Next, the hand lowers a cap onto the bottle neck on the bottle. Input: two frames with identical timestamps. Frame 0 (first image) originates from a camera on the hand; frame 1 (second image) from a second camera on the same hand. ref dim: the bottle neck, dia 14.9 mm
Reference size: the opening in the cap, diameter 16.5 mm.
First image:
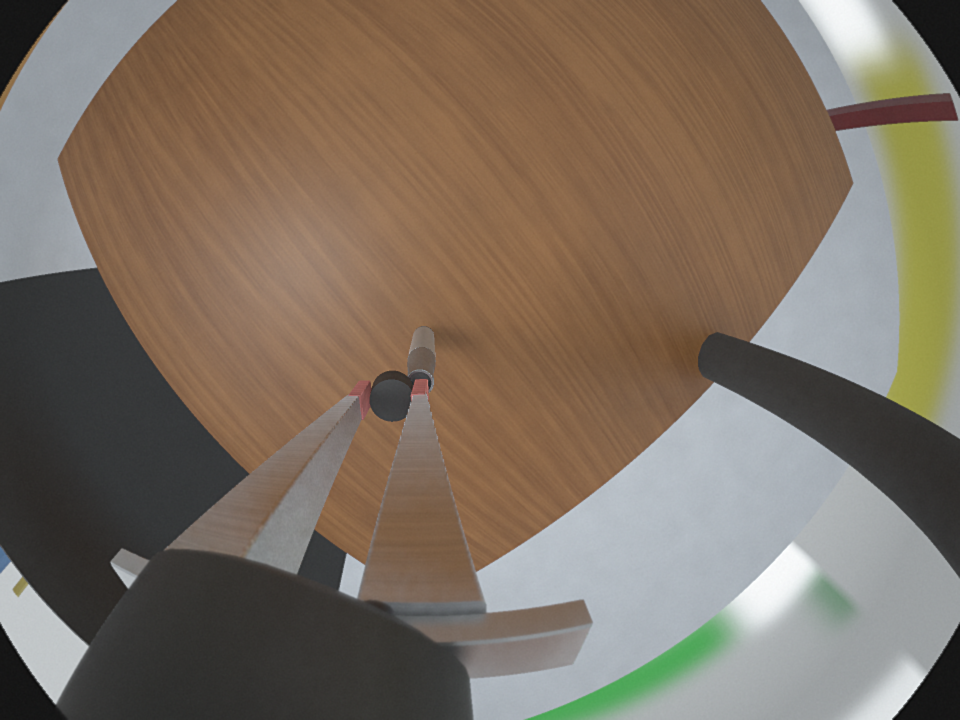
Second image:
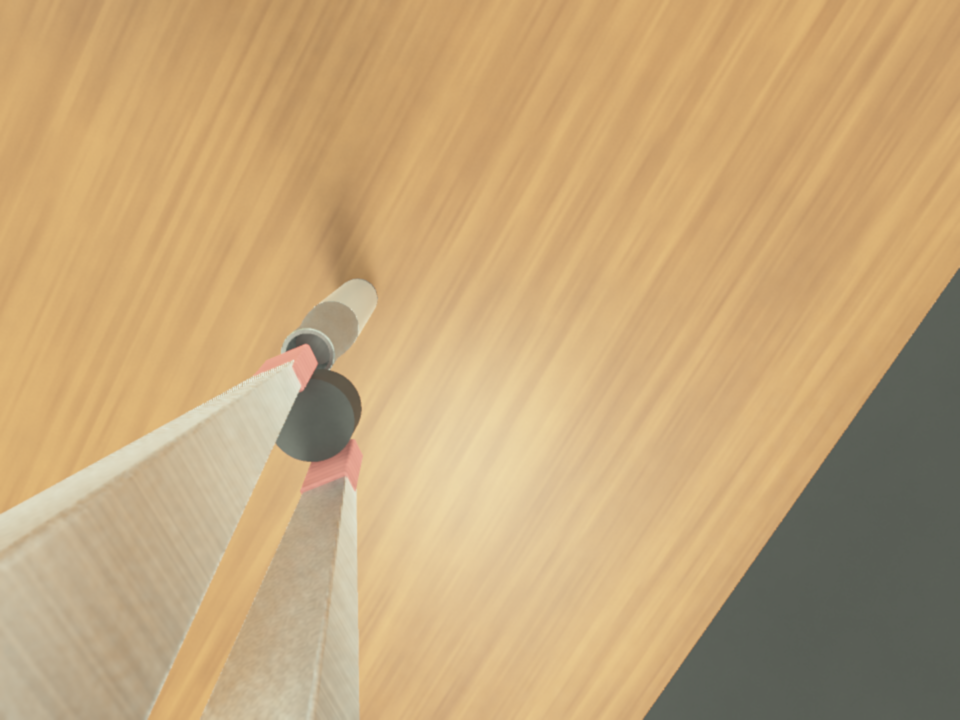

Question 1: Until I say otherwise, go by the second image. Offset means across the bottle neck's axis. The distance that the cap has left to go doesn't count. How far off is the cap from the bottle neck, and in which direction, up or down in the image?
12.6 mm down
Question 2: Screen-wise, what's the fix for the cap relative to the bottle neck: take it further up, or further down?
Take it further up on the screen.
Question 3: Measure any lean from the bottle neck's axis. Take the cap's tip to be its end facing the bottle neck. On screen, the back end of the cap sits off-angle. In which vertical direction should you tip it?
Down
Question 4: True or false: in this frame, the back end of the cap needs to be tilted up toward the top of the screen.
False
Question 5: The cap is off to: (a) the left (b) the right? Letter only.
b
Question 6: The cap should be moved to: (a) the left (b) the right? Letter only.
a
